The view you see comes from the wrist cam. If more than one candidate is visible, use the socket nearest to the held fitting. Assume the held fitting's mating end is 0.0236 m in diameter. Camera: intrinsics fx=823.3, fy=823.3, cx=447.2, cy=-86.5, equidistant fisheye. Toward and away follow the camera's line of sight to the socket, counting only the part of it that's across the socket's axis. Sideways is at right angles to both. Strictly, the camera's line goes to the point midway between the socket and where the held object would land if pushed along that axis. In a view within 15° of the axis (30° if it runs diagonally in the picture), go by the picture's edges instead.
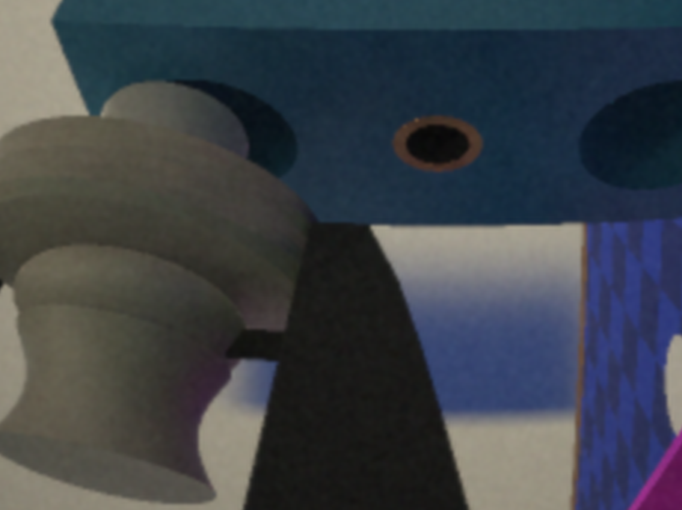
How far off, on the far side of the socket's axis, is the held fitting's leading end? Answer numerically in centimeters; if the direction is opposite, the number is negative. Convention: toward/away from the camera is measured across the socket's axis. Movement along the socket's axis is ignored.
-0.03
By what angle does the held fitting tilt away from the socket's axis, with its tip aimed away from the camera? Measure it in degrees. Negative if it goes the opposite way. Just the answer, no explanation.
-2
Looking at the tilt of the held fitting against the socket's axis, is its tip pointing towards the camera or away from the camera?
Towards
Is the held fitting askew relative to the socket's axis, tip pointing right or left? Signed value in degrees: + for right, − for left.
-1
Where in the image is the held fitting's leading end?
(175, 129)
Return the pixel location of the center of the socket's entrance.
(213, 138)
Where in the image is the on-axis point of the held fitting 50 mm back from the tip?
(105, 436)
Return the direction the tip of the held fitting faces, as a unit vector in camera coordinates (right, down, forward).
[-0.01, -0.60, 0.80]
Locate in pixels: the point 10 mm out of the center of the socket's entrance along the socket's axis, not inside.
(200, 189)
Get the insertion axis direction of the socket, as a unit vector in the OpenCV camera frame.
[0.00, -0.57, 0.82]
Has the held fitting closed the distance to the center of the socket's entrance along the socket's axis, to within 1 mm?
Yes
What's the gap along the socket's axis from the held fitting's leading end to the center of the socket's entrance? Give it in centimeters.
0.06 cm
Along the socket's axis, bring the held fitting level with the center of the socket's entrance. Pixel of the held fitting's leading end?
(176, 126)
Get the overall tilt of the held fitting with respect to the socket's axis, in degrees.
2 degrees
